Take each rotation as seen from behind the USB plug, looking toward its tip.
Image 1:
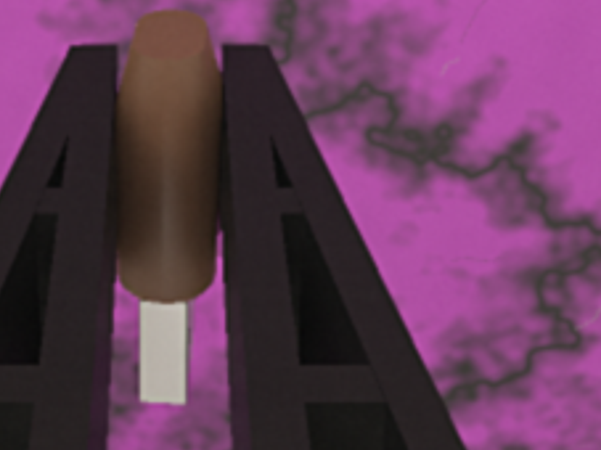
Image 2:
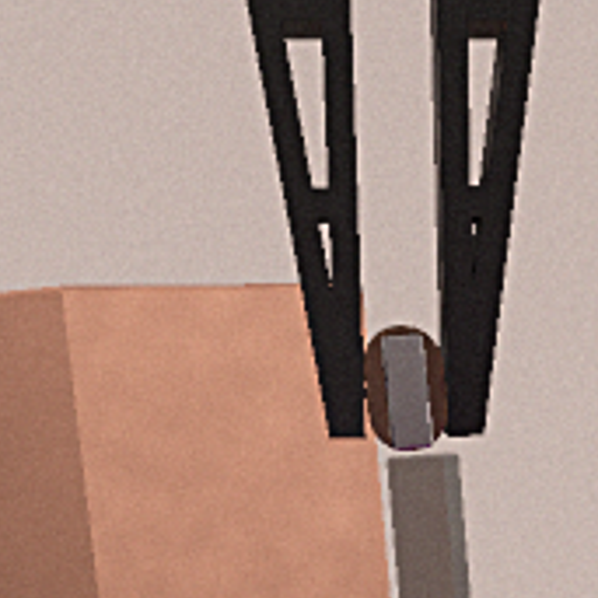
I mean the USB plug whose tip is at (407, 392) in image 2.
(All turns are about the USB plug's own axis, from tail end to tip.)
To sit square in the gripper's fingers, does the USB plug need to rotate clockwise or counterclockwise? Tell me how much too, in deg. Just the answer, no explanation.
counterclockwise, 4.3 degrees
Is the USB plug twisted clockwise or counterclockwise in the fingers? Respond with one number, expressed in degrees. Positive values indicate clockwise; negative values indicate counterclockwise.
4.3
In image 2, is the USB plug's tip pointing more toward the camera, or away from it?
toward
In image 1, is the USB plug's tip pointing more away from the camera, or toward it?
away
